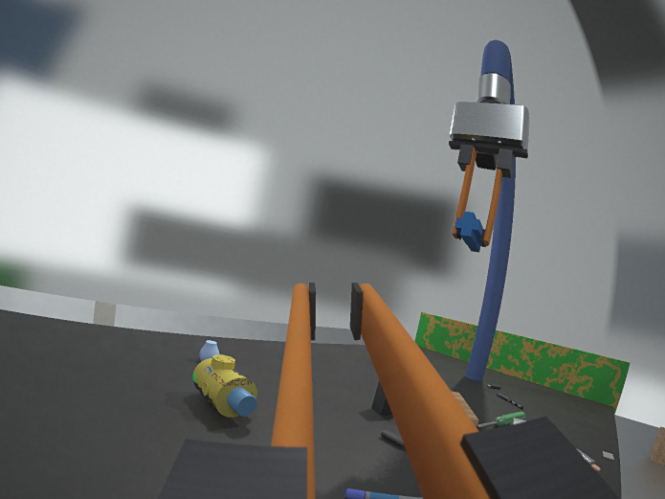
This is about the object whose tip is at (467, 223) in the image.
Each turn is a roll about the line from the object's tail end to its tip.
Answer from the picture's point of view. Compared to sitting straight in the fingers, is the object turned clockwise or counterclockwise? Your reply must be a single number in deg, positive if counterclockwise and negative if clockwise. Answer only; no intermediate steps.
+6
